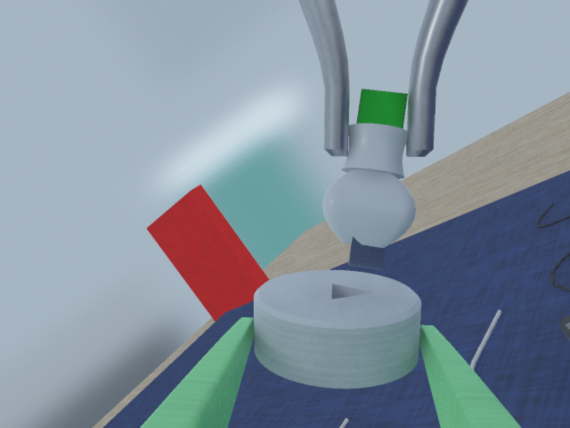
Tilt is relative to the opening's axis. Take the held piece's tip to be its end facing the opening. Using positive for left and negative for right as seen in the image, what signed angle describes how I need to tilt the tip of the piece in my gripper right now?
-7°
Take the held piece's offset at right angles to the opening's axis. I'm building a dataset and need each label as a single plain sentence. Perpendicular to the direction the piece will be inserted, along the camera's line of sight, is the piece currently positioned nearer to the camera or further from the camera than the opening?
It is positioned further from the camera.
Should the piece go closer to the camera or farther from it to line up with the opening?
Closer
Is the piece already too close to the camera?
No
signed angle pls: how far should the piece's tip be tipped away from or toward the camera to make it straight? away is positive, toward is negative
+15°
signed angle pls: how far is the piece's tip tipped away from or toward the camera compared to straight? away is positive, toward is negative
-15°
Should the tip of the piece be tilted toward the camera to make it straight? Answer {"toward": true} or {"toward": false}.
{"toward": false}
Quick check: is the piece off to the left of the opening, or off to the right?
It's off to the right.
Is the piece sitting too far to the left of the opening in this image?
No
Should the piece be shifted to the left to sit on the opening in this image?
Yes
